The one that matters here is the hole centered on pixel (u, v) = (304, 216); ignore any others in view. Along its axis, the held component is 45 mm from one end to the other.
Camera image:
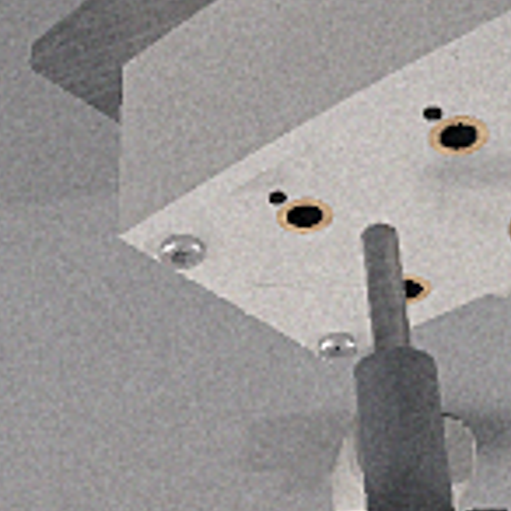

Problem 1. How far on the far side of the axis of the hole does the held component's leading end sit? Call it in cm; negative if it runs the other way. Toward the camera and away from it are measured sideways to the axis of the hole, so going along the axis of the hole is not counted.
-0.60

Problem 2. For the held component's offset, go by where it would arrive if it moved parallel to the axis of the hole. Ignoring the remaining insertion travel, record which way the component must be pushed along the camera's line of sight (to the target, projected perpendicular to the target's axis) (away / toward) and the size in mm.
Away, 6.0 mm

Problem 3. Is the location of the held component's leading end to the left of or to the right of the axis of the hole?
Right

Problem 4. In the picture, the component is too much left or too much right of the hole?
Too much right

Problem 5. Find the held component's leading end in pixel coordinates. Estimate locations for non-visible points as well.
(378, 230)

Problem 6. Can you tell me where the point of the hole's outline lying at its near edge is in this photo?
(303, 204)

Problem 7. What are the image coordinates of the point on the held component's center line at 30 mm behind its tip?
(406, 474)

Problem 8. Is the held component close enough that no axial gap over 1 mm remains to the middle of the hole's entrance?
No

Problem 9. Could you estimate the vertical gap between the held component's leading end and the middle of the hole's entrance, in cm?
0.78 cm

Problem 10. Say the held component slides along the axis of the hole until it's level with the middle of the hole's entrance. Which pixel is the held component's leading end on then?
(372, 177)

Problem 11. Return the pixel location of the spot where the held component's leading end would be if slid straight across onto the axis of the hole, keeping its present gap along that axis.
(309, 268)
